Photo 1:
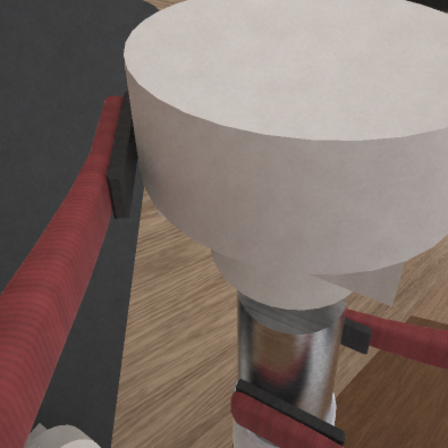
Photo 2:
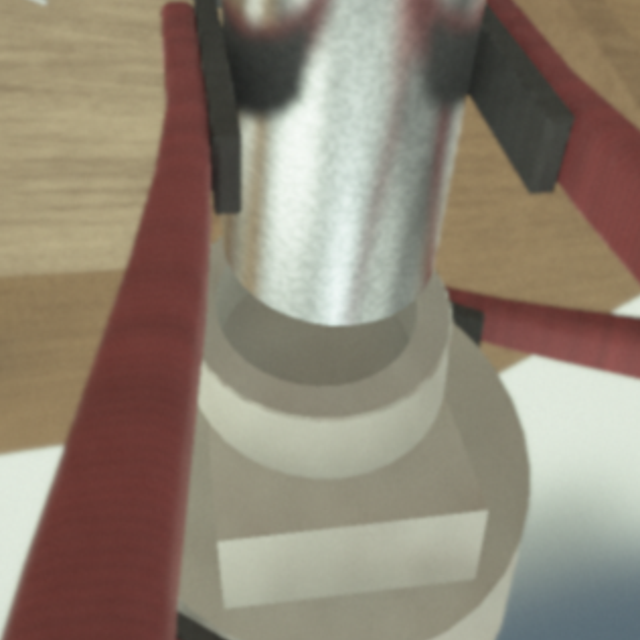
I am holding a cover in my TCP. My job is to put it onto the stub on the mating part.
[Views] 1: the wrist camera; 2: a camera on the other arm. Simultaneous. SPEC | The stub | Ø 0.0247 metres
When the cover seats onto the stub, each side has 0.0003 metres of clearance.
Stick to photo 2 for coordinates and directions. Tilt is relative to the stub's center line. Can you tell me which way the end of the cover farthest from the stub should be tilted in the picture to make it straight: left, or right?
Left

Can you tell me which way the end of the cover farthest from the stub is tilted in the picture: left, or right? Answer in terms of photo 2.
Right

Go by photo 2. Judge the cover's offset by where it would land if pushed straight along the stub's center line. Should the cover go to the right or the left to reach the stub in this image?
The right

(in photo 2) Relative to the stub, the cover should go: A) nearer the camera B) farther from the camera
A
